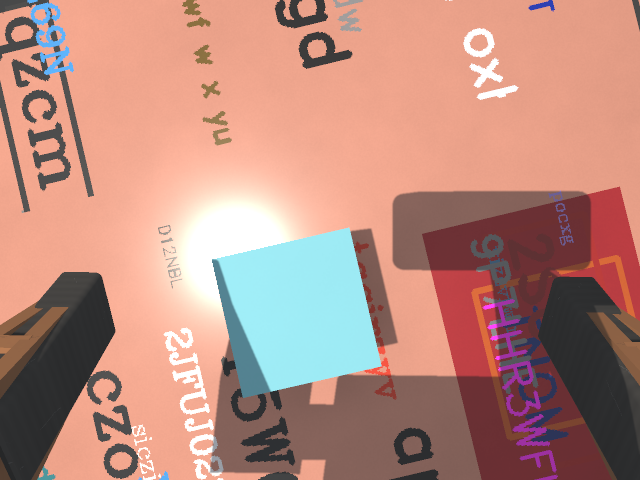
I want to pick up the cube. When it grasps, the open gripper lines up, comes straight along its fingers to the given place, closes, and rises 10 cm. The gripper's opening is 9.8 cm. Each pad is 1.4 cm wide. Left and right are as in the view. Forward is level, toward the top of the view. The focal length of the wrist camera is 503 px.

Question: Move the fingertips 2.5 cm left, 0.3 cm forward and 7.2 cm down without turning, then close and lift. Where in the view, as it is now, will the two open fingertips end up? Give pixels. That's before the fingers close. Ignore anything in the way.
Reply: [127, 273] and [391, 275]

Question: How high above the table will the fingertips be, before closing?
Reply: 3.6 cm

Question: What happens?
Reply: It's held firmly, and lifts cleanly.

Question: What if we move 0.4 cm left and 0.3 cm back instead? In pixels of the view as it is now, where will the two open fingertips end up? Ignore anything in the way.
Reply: [91, 316] and [525, 320]

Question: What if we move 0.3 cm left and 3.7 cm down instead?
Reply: [152, 289] and [478, 292]
